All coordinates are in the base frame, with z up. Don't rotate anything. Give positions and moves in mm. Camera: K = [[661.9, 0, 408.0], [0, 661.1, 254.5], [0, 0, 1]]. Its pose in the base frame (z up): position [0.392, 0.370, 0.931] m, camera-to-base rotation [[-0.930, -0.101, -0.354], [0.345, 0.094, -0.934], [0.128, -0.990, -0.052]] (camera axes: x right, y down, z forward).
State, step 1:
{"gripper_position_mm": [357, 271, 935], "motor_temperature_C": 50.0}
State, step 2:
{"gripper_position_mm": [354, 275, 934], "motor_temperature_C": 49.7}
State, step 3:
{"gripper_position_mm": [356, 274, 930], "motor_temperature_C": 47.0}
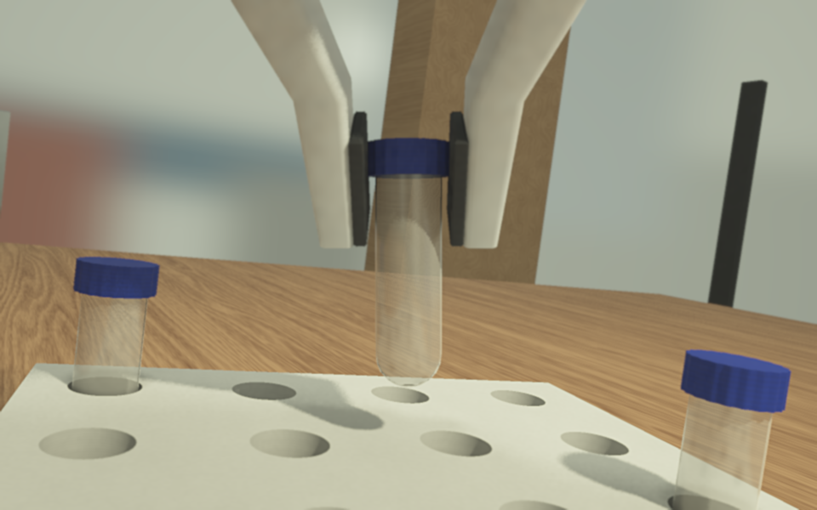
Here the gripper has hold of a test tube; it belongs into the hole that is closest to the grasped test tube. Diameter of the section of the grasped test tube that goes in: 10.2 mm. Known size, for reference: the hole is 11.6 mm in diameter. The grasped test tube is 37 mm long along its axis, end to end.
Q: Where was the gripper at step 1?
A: [357, 271, 935]
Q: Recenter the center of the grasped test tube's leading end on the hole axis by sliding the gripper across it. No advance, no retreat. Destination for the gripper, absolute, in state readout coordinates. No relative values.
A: [347, 275, 930]
